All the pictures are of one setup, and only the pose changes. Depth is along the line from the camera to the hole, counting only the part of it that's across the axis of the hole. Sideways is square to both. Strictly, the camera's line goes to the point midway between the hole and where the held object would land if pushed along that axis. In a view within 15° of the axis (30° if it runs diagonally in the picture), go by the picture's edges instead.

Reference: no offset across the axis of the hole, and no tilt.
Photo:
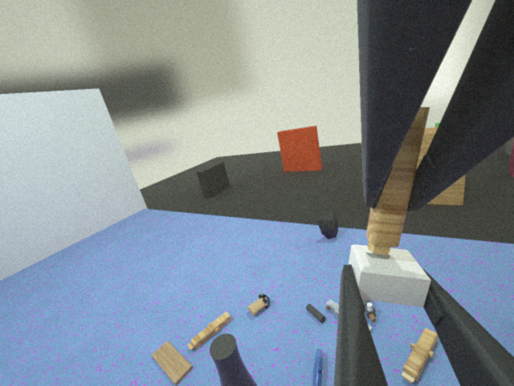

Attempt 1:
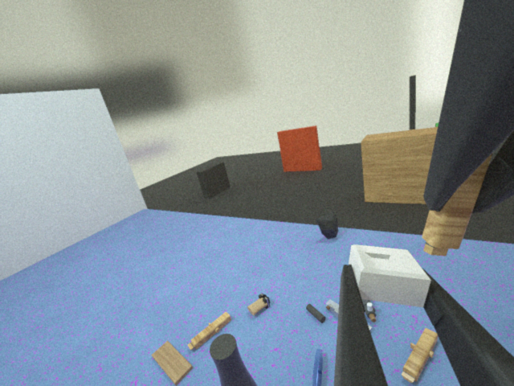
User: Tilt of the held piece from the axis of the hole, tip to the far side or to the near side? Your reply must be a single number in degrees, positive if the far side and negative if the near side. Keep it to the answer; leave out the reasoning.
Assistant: +1
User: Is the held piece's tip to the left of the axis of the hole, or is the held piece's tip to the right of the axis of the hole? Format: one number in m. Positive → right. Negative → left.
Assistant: +0.0224
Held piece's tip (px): (436, 253)
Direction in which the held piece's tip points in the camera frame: [-0.02, 0.94, 0.33]
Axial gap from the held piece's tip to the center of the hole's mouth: 0.0011 m

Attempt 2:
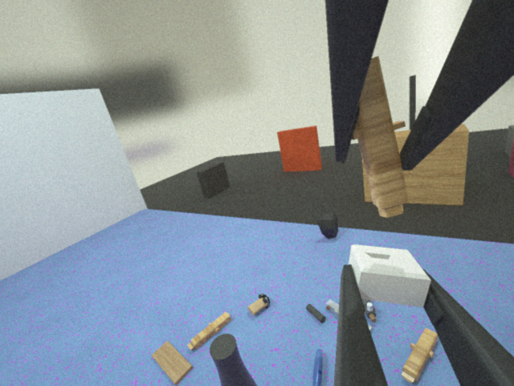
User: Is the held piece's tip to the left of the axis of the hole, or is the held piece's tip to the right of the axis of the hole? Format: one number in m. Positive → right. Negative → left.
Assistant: +0.0024
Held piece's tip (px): (393, 214)
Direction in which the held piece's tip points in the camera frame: [0.34, 0.91, 0.23]
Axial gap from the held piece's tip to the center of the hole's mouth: 0.0220 m

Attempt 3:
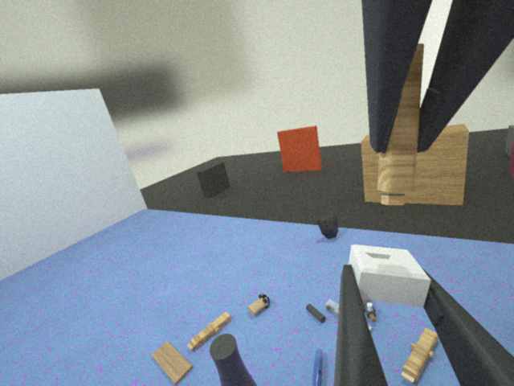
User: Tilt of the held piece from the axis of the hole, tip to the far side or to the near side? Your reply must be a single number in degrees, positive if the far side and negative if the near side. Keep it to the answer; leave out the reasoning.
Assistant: -8
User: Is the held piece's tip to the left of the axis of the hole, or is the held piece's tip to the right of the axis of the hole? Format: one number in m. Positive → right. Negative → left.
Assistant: +0.0021
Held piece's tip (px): (394, 204)
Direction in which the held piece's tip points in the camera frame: [0.02, 0.99, 0.13]
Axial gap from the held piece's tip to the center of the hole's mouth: 0.0263 m
